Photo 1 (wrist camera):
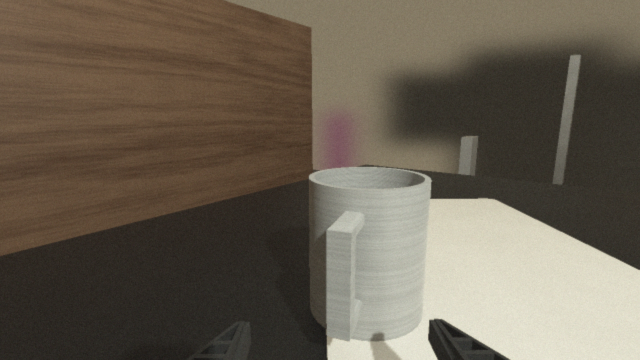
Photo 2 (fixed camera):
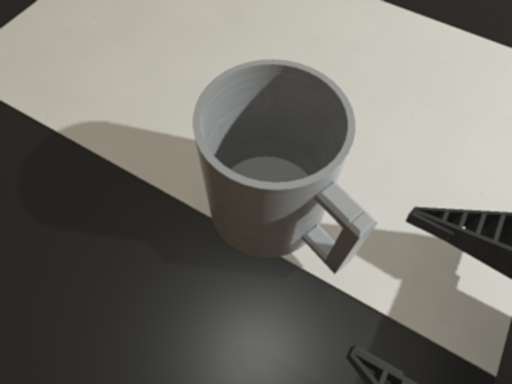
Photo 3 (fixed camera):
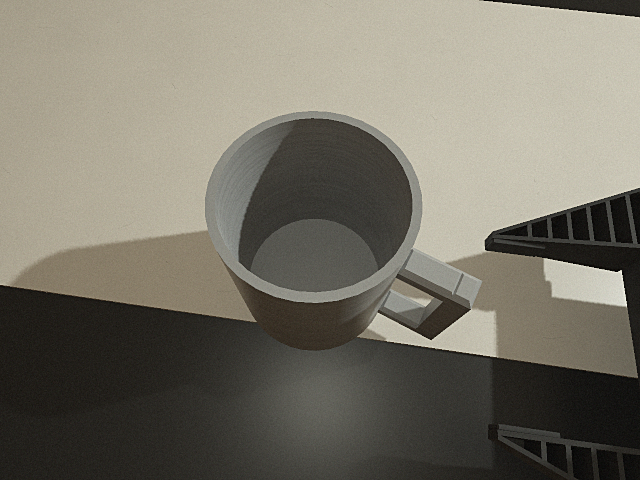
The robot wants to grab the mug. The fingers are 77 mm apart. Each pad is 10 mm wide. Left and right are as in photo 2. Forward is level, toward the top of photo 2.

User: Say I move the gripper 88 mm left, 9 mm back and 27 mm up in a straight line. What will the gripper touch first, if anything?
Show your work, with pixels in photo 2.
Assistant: Path of the gripper's tip: (382, 276) to (205, 280)
Height above the table: 38 mm to 65 mm
After 52 mm, a finger hits the mug at (353, 224).
Answer: The mug
